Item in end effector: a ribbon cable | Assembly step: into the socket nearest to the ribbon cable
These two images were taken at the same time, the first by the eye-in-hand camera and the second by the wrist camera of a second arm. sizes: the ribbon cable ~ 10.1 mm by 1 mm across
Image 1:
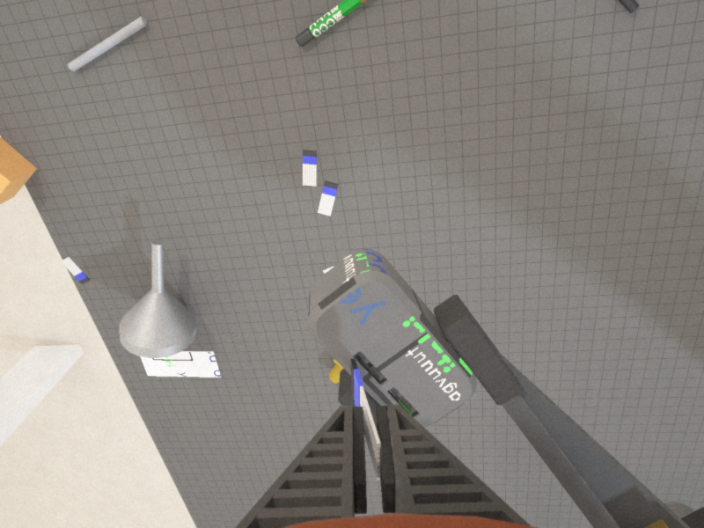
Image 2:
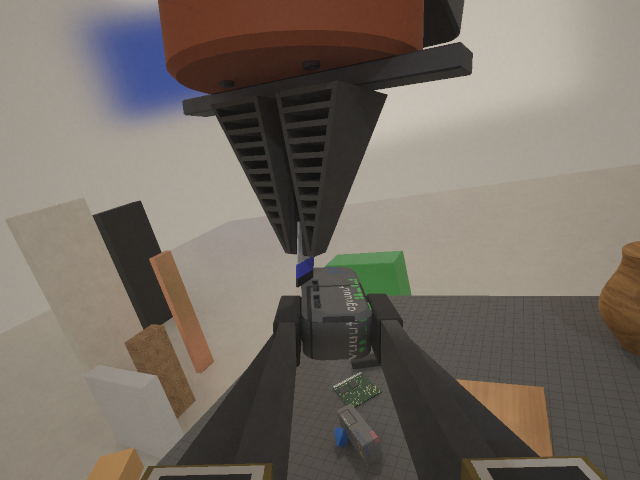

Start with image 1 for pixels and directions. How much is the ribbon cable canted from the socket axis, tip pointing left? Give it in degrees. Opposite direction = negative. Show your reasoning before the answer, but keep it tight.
Tip at x=353, y=375
20 mm back along its center line: x=371, y=436
If it were straight, that would be at x=359, y=432
The difference has a component of 10.6 px right
At about 4.81 px/mm, that's 10.6 / 4.81 = 2.2 mm
Its rear end leans asin(2.2 / 20) = 6° that way, so its tip points left
Answer: 6

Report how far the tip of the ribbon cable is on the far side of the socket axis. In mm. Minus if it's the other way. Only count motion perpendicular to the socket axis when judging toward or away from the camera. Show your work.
Image 1: tip at x=353, y=375, socket at x=370, y=369
Image 2: tip at x=304, y=282, socket at x=315, y=285
Let g be the gap along the axis, d the offset away from image 1's camera, and s the offset to the right in image 1
s ≈ -4.5 mm
In image 1 it looks 0.6 mm out along the axis: 0.58 g + 0.81 d + 0.03 s = 0.6
In image 2 it looks 1.2 mm out along the axis: 0.92 g - 0.34 d - 0.19 s = 1.2
Solving: g = 0.6 mm, d = 0.5 mm
Answer: 0.5

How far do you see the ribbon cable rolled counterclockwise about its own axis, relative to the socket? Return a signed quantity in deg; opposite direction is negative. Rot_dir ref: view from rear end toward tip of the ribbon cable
-37

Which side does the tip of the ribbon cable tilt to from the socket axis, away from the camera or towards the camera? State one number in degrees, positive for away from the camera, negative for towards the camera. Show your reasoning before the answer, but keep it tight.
Tip at x=353, y=375
20 mm back along its center line: x=371, y=436
If it were straight, that would be at x=359, y=432
The difference has a component of 6.6 px away from the camera
At about 3.78 px/mm, that's 6.6 / 3.78 = 1.7 mm
Its rear end leans asin(1.7 / 20) = 5° that way, so its tip points towards the camera
Answer: -5

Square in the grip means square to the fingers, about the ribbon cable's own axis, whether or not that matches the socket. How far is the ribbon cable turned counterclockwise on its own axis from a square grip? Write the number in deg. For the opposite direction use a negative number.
-1

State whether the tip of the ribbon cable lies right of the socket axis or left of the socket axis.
Left

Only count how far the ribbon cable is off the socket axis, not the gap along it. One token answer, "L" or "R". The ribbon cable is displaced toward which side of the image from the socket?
L

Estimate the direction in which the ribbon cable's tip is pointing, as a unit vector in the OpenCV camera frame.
[-0.19, -0.43, 0.88]

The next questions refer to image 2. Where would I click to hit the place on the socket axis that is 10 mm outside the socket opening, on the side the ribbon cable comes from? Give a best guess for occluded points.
x=314, y=260

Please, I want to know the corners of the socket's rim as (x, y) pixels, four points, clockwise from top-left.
x=312, y=279, x=317, y=279, x=318, y=290, x=312, y=291

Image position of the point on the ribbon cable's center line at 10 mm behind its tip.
x=305, y=259

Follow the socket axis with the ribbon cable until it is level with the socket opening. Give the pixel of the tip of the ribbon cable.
x=304, y=283

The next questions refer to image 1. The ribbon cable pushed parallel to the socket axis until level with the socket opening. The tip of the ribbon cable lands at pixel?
x=352, y=373

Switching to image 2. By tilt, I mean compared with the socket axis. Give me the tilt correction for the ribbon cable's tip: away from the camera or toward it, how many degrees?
Toward the camera, 8°

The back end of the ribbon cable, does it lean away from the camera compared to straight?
No

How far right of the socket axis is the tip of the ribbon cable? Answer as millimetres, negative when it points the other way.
-4.1

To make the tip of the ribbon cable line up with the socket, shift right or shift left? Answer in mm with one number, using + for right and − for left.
4.1
